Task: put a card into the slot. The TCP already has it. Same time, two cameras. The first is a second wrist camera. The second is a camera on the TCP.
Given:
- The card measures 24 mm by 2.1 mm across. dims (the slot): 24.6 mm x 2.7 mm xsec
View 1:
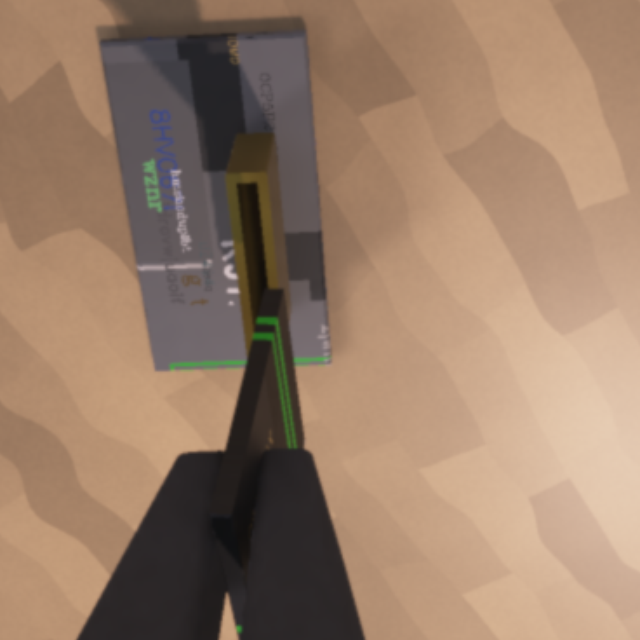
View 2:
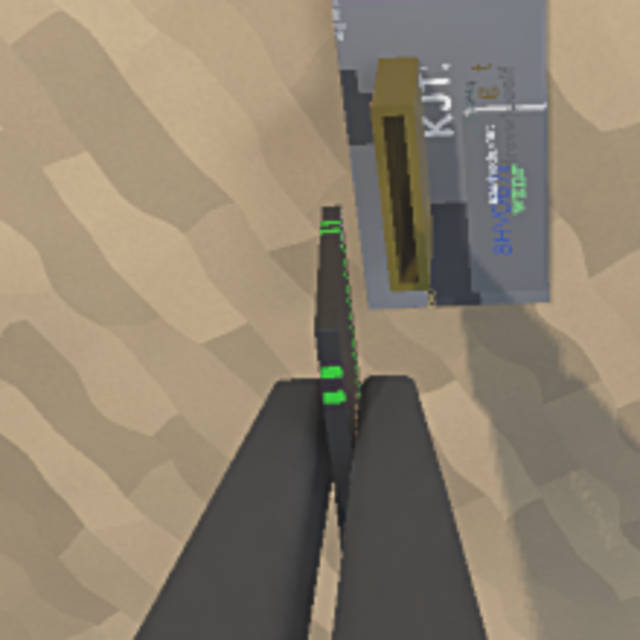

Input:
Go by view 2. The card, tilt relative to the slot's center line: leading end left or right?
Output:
Left
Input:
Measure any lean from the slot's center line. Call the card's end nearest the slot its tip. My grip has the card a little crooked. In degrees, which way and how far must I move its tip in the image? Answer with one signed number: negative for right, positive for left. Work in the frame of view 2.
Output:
-3°
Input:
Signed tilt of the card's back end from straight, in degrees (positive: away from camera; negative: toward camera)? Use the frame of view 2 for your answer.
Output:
-13°
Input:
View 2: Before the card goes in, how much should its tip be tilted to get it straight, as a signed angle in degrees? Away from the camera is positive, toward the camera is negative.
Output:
-13°
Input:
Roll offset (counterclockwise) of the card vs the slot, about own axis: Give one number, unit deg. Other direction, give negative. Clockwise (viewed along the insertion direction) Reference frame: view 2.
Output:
0
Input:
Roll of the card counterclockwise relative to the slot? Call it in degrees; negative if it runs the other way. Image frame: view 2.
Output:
0
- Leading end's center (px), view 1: (286, 368)
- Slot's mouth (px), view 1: (256, 270)
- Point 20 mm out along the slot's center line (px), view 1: (242, 348)
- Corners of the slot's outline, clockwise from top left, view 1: (236, 183), (257, 182), (275, 351), (255, 352)
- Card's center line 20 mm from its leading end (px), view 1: (258, 501)
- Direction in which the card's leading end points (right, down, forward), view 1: [0.10, -0.71, 0.70]
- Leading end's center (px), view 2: (342, 307)
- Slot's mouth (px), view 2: (401, 203)
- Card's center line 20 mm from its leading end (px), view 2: (341, 389)
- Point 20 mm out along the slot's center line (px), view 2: (392, 293)
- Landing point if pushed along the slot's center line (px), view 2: (358, 199)
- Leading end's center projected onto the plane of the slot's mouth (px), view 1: (297, 274)
